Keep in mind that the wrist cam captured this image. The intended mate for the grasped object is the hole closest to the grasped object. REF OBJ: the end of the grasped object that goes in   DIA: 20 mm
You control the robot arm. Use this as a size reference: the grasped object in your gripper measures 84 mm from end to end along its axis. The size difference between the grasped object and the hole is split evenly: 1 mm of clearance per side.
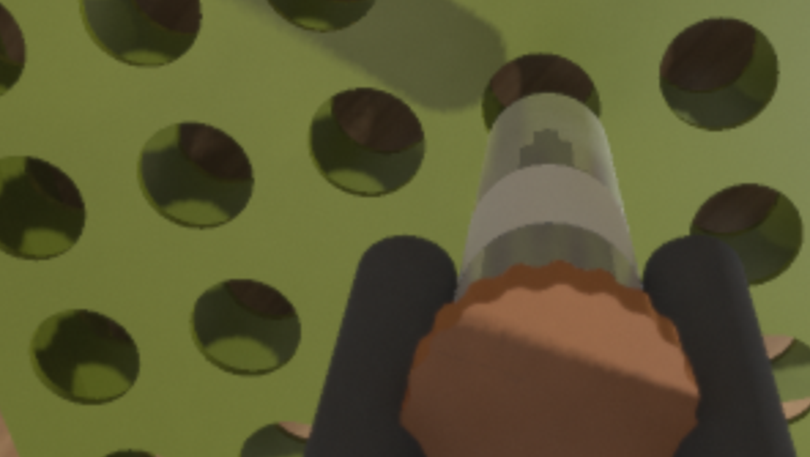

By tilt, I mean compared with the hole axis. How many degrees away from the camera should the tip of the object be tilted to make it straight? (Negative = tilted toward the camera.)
-7°
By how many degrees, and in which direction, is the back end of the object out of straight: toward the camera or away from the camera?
7°, toward the camera
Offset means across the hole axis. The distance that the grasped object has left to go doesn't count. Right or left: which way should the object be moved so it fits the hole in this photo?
left
